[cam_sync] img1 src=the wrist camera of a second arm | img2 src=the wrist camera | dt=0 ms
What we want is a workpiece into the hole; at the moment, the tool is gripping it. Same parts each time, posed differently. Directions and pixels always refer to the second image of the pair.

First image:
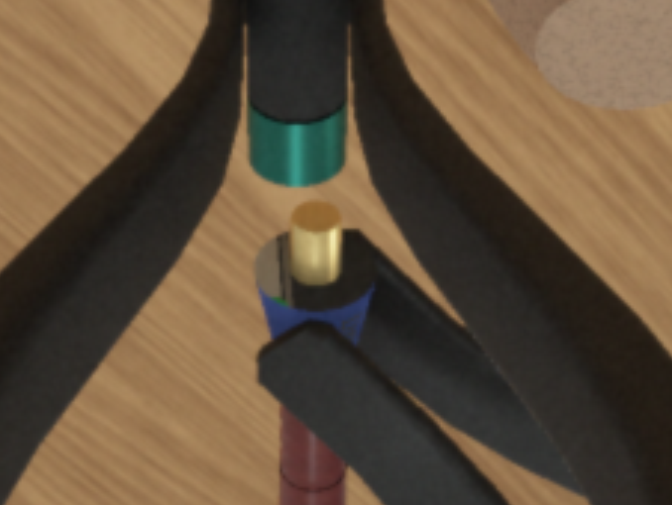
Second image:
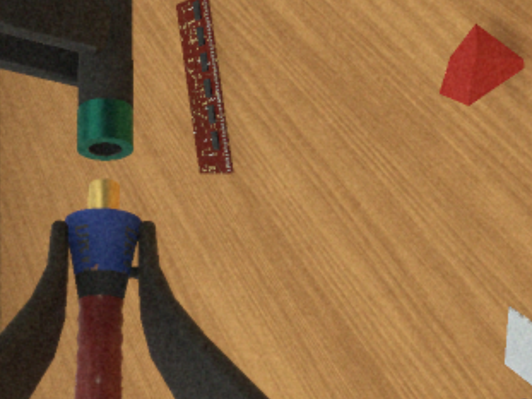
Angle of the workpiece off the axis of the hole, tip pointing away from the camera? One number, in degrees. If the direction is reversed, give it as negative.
0
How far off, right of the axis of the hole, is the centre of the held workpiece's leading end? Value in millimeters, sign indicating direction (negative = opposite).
-0.1
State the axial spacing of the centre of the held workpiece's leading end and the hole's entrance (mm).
8.2

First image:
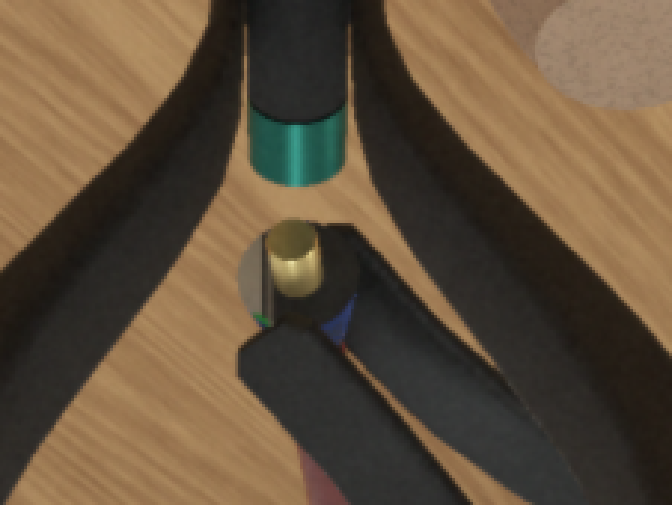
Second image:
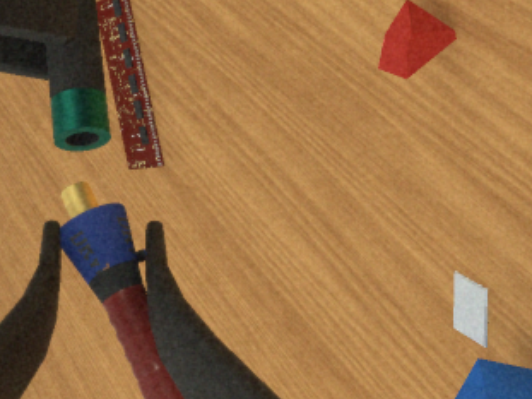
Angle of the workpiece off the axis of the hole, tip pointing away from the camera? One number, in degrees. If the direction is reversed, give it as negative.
0
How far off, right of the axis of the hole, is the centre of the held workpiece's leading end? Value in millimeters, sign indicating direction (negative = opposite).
-2.4
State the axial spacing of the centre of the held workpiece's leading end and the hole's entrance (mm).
10.2

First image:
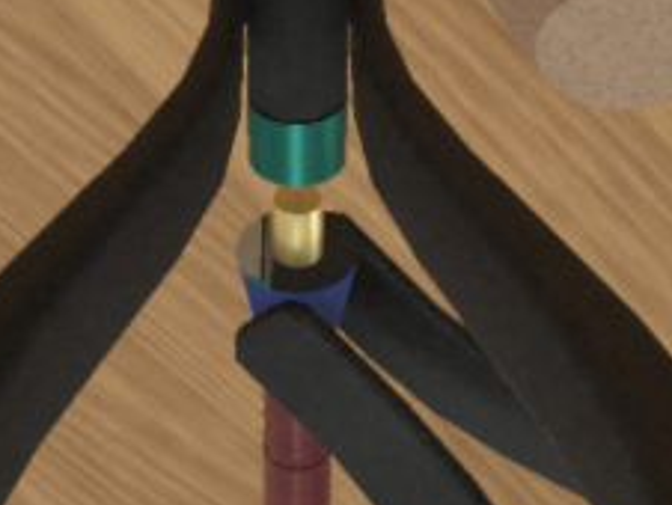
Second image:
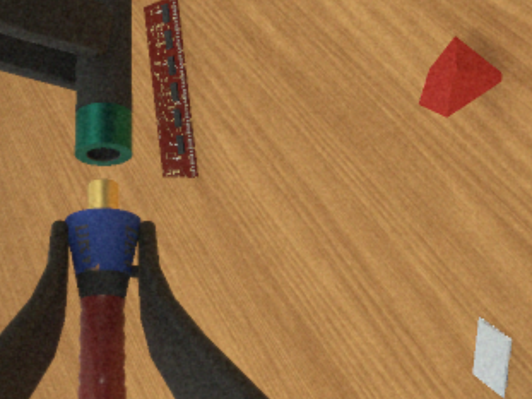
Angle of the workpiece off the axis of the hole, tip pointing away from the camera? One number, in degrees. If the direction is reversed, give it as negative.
0
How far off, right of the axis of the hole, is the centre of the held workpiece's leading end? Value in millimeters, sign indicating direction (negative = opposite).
0.0
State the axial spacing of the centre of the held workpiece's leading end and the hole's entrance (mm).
6.1

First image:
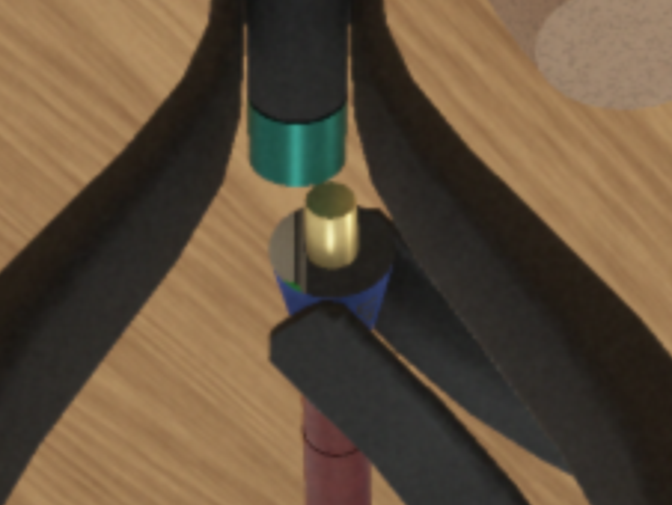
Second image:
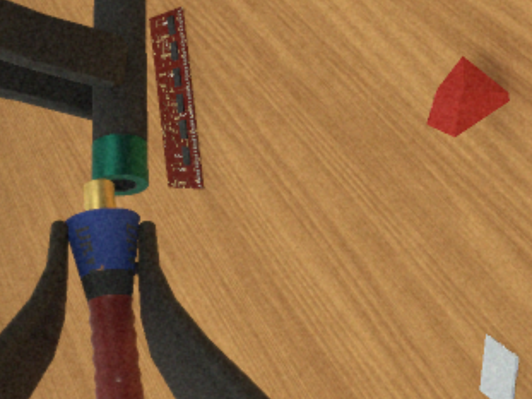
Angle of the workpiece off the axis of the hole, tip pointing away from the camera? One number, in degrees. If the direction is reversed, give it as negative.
0
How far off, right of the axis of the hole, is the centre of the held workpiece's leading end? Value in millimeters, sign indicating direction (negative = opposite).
-4.1
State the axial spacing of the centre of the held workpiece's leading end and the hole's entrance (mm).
1.9

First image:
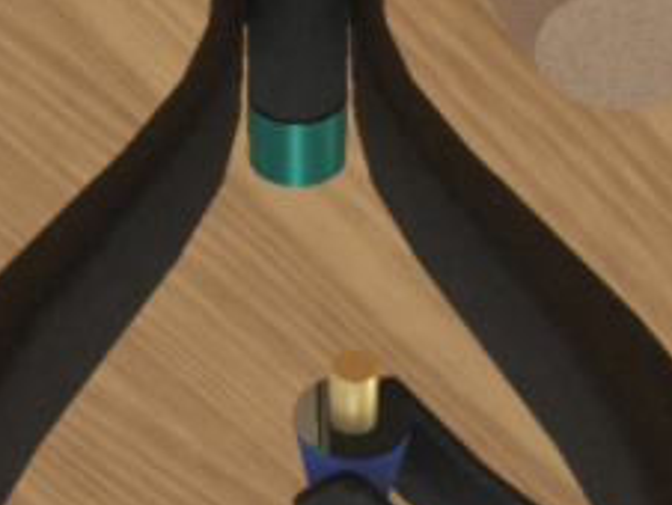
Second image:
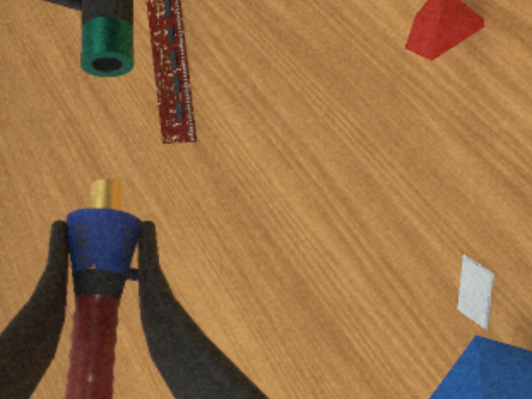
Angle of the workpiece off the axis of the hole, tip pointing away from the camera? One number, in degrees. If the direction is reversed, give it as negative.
0
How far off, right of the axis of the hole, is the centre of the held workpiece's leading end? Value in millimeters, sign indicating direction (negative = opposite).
0.1
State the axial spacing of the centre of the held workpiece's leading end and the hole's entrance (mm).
29.5
